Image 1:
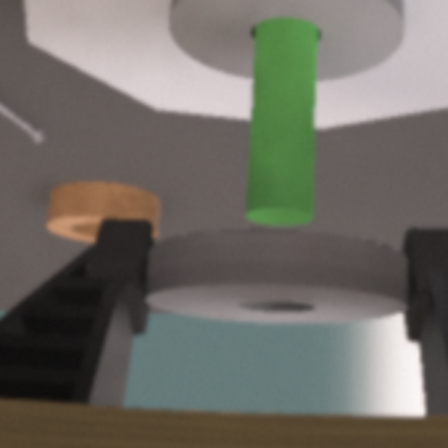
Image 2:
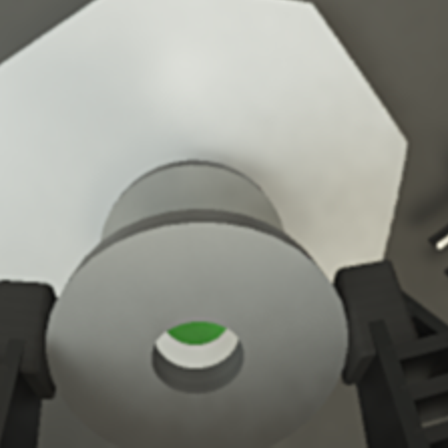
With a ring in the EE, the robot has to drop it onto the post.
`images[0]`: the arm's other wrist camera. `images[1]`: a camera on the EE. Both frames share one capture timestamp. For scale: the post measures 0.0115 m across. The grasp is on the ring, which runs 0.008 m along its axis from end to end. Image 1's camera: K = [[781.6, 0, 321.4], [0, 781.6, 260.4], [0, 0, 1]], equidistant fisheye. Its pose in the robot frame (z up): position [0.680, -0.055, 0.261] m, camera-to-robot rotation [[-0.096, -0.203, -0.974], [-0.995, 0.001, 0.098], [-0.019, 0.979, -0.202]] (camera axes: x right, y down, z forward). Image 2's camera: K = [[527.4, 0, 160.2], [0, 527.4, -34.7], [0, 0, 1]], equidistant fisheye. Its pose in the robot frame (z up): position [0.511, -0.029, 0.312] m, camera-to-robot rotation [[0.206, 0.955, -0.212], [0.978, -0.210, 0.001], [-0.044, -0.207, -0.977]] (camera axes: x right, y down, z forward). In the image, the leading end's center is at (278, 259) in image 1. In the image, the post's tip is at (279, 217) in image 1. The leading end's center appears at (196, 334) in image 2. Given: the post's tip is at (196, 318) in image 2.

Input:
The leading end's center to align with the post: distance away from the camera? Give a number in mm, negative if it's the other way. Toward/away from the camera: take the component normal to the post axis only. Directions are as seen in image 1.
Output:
-0.5
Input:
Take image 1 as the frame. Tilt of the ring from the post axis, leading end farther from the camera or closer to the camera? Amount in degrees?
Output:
0°
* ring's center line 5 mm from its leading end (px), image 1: (277, 288)
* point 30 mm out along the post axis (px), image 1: (274, 394)
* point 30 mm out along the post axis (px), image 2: (200, 419)
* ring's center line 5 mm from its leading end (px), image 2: (197, 349)
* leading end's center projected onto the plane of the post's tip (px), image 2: (195, 315)
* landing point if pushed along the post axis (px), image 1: (279, 217)
